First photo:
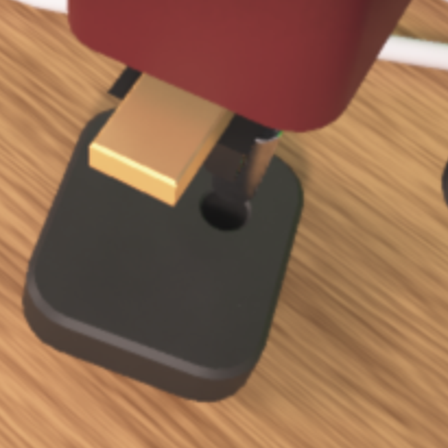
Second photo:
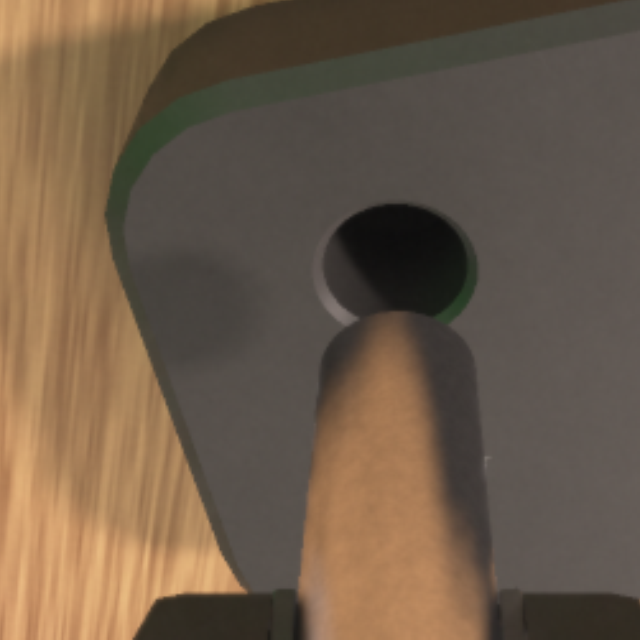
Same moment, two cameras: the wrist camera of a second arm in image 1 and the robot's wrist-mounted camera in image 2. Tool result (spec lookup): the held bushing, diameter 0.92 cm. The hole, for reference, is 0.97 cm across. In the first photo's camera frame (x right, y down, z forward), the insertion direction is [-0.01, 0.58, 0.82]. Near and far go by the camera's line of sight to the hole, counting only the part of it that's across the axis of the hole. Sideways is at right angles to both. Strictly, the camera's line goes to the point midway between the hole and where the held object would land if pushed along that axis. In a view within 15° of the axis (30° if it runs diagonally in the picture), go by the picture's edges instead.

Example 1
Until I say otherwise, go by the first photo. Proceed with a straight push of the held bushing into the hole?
Yes. It's lined up and straight, so guide it straight in.
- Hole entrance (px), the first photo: [225, 208]
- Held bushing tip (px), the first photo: [234, 183]
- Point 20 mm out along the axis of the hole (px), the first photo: [245, 159]
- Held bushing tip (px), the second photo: [397, 376]
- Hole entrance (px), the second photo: [395, 272]
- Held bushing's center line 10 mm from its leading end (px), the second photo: [397, 505]
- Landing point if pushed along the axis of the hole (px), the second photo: [397, 274]
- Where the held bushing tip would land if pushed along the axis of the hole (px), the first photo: [224, 208]
